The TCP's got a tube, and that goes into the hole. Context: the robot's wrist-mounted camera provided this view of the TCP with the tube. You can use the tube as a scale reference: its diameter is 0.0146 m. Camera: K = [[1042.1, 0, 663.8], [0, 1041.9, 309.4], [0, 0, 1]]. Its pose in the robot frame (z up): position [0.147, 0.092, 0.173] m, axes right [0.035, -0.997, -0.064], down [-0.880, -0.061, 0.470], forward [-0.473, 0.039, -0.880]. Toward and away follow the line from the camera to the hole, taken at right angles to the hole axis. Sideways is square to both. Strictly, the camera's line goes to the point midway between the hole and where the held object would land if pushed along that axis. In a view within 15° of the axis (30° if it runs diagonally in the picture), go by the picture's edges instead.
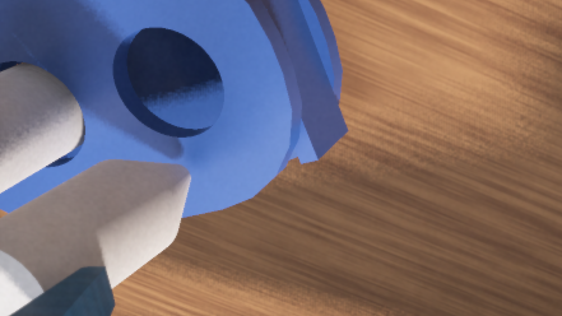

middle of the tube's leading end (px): [179, 175]
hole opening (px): [168, 83]
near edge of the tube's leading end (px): [187, 169]
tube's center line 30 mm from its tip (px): [54, 257]
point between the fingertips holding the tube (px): [33, 280]
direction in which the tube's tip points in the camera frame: [0.13, -0.47, 0.88]
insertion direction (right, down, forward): [0.06, -0.47, 0.88]
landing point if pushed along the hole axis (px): [189, 167]
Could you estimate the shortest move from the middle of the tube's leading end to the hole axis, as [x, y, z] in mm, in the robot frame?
[13.3, 0.8, 0.0]
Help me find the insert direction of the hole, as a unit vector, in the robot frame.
[0.00, 0.00, -1.00]
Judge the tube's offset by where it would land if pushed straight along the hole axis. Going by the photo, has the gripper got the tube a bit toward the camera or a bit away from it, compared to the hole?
A bit away from the camera, 6.6 mm.
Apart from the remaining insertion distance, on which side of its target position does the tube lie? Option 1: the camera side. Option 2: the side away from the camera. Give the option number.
2
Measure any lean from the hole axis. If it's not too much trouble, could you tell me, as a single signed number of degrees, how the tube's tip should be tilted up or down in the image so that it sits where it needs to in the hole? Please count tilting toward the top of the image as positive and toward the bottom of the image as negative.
+2°
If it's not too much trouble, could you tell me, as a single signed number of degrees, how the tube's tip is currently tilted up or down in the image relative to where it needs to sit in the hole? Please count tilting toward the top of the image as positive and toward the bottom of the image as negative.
-2°
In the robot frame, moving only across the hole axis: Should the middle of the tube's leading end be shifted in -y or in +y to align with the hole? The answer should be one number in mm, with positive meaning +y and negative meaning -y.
0.8
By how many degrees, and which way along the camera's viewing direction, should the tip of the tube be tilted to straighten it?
3° away from the camera
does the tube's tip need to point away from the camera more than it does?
yes
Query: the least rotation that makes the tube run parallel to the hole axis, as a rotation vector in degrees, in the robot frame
[4, 0, 0]
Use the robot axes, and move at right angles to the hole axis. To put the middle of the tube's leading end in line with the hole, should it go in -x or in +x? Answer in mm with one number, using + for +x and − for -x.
13.3
